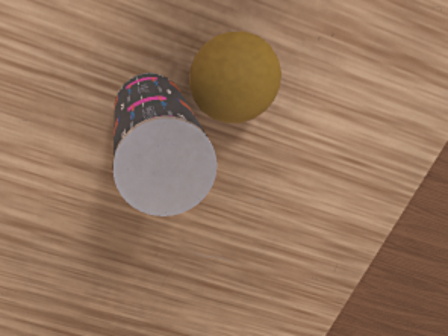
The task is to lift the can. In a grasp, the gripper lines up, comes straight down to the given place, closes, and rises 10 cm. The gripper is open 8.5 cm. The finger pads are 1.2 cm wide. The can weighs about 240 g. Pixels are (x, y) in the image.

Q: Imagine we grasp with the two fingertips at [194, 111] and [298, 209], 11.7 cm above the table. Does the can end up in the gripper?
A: No
